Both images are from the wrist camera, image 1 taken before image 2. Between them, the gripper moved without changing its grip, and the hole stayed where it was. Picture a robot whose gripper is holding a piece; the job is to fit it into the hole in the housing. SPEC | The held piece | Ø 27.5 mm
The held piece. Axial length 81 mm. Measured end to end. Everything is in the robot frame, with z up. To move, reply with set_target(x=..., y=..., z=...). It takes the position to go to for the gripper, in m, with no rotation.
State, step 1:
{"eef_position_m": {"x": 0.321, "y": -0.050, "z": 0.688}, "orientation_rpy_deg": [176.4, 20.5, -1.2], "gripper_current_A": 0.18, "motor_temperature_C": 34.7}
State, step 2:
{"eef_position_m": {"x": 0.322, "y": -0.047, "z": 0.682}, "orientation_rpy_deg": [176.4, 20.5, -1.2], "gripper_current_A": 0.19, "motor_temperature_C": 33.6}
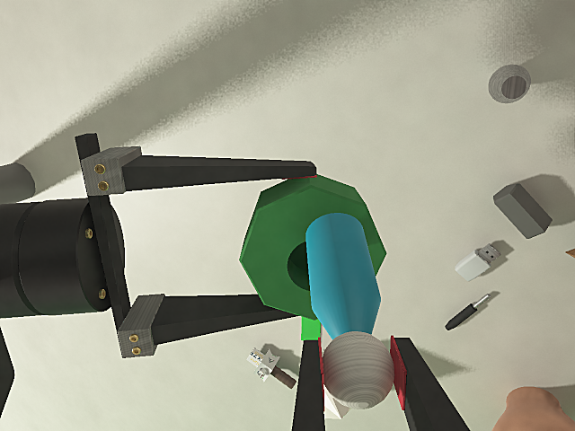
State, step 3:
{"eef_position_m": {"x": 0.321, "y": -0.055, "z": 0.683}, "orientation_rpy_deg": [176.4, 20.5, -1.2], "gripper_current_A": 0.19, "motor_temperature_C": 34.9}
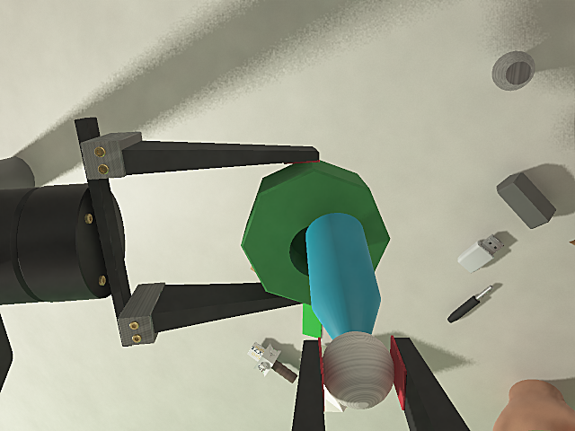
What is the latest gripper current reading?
0.19 A
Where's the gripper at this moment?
{"x": 0.321, "y": -0.055, "z": 0.683}
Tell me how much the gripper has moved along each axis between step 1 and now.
{"x": 0.000, "y": -0.005, "z": -0.005}
